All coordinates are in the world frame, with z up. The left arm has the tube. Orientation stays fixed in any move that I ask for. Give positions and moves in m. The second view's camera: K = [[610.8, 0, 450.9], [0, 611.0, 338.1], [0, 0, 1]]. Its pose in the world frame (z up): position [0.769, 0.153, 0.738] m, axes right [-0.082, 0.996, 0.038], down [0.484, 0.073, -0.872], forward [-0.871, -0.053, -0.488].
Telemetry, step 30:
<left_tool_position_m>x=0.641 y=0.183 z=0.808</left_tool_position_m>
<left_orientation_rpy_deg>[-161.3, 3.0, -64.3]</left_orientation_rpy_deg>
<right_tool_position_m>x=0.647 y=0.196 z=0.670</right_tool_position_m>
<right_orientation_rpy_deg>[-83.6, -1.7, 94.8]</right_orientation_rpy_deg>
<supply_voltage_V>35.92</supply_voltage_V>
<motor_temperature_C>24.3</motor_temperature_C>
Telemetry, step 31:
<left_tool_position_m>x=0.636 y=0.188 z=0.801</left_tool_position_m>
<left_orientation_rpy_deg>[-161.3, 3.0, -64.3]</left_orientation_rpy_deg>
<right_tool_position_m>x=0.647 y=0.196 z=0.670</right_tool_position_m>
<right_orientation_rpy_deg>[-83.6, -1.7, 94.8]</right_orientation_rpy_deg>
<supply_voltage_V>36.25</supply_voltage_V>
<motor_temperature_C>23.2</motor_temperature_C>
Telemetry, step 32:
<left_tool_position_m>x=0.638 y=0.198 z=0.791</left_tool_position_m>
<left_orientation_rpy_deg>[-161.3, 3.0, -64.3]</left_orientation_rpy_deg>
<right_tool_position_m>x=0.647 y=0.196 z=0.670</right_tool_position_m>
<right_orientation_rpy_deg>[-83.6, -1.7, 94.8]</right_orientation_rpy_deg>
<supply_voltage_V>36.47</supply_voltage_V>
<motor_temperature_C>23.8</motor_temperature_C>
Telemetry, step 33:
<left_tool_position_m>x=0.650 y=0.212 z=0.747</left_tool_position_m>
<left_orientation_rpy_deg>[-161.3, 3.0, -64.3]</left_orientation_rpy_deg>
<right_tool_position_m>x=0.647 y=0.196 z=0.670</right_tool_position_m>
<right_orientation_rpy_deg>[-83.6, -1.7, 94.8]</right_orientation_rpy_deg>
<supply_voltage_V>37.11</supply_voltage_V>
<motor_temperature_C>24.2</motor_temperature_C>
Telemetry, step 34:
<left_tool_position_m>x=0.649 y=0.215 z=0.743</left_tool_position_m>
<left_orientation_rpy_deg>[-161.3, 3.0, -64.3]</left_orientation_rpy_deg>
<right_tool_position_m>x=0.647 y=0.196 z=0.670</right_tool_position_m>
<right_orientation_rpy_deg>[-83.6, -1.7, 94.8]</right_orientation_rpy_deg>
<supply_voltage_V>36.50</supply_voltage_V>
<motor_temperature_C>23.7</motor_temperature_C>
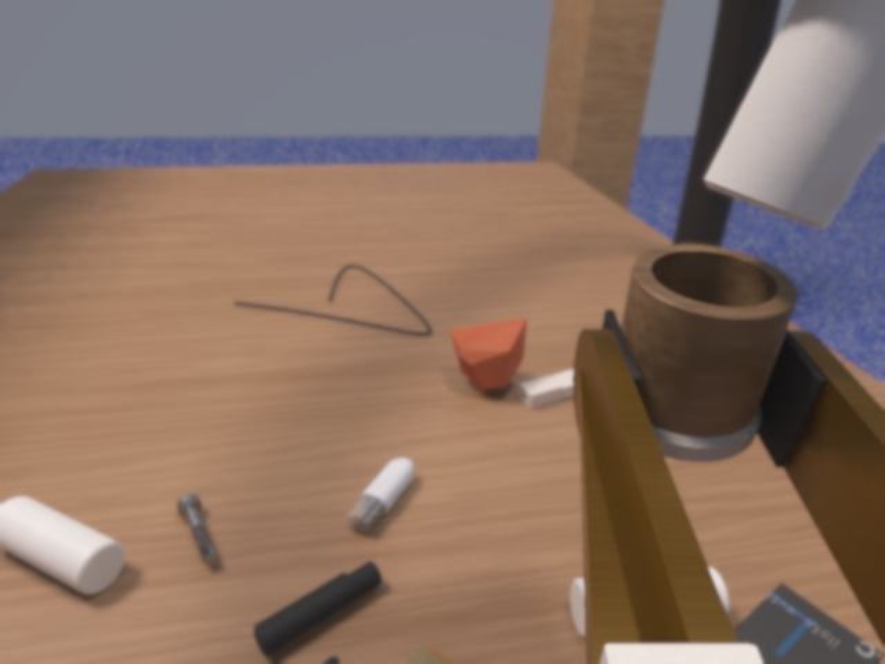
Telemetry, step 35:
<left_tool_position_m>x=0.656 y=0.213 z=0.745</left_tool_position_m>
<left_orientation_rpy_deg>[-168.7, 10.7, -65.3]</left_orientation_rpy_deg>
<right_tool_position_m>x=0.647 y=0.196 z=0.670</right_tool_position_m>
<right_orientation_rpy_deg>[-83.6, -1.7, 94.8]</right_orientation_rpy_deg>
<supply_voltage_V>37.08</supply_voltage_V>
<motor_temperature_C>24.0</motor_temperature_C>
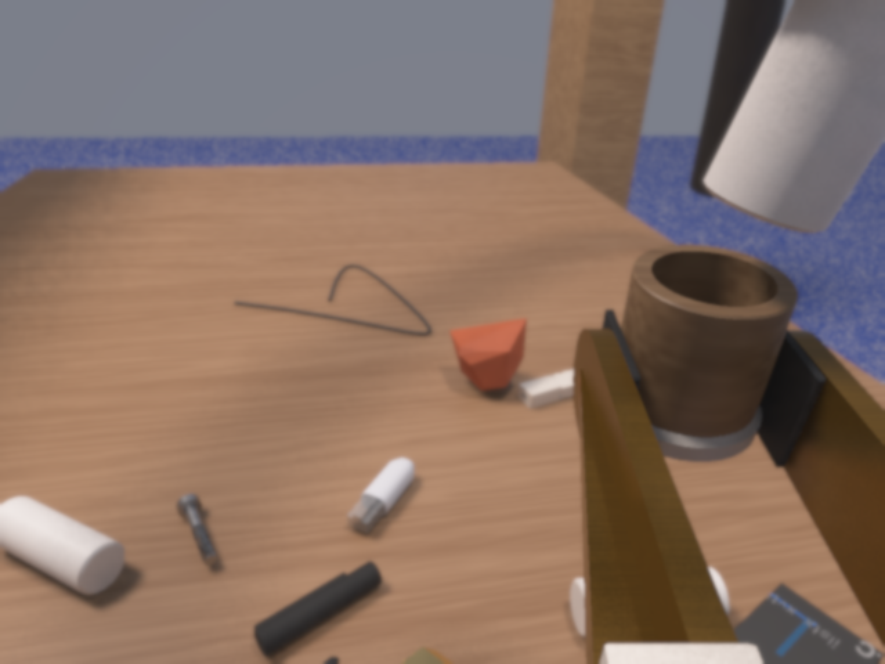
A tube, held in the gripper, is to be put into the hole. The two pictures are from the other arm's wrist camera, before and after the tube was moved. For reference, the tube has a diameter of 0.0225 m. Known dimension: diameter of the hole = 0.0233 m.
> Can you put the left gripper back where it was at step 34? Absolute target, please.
x=0.649 y=0.215 z=0.743

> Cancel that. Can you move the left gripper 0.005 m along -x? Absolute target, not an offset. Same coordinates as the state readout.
x=0.651 y=0.213 z=0.745

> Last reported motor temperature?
24.0 C
